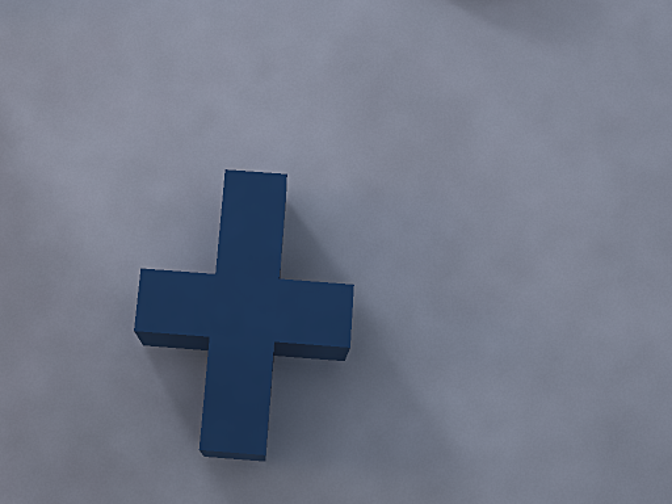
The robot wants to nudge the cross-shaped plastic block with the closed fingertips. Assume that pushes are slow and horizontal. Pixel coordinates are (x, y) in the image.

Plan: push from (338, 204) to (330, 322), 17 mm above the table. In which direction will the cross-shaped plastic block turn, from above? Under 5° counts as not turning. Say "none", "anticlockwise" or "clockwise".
clockwise
